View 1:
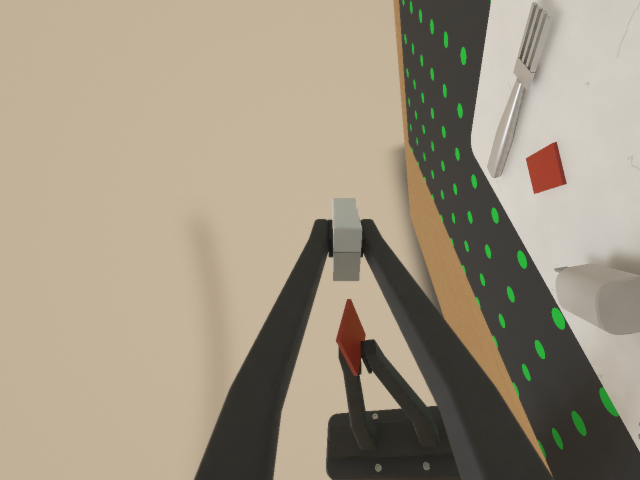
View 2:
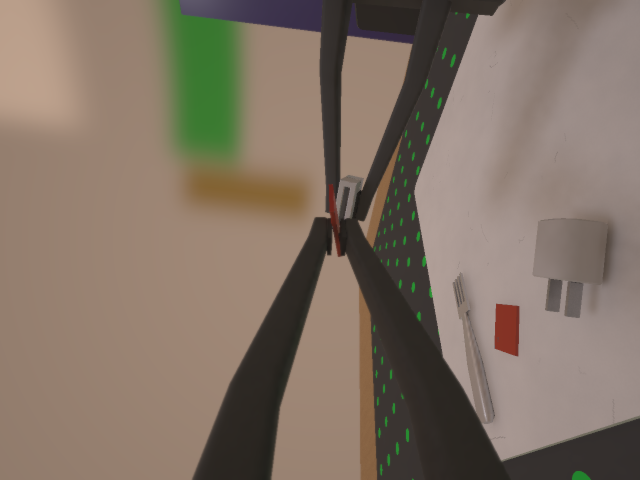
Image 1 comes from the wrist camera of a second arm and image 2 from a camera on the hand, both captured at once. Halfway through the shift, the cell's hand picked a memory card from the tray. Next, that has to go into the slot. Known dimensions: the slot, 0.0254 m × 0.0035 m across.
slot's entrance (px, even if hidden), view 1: (344, 260)
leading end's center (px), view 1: (343, 318)
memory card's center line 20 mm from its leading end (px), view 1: (354, 341)
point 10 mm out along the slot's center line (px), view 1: (343, 278)
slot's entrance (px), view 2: (343, 207)
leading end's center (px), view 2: (334, 205)
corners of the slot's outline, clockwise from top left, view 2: (344, 186), (350, 187), (342, 226), (337, 225)
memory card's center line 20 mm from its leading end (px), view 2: (335, 222)
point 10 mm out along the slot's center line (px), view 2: (339, 210)
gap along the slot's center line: 27.7 mm
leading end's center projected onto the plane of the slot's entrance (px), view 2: (345, 195)
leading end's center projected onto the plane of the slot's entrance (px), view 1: (345, 269)

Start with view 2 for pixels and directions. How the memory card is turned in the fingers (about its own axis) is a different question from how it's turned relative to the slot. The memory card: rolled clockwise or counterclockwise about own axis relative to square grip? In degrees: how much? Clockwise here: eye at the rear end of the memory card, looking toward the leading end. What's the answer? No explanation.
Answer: 13° counterclockwise

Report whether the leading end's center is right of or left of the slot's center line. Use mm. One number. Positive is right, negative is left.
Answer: 1.4

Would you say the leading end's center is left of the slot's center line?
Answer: no

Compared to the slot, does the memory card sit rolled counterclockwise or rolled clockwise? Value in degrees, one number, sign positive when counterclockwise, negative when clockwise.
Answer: 18

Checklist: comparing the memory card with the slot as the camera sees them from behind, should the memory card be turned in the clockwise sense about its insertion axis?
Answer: Yes

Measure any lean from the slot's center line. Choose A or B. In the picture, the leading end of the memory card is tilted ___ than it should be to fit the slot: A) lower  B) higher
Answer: B

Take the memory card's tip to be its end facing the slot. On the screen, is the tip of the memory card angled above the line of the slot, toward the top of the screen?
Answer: Yes

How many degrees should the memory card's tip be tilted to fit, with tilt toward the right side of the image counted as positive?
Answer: 16°

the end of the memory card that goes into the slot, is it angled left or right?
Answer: left

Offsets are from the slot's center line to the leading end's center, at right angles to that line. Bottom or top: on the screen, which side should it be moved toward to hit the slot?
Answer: bottom

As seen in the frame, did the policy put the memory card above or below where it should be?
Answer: Above

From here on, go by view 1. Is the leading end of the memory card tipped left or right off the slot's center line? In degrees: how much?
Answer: 18° left

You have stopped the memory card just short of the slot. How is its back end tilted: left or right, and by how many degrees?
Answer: Right, 18°
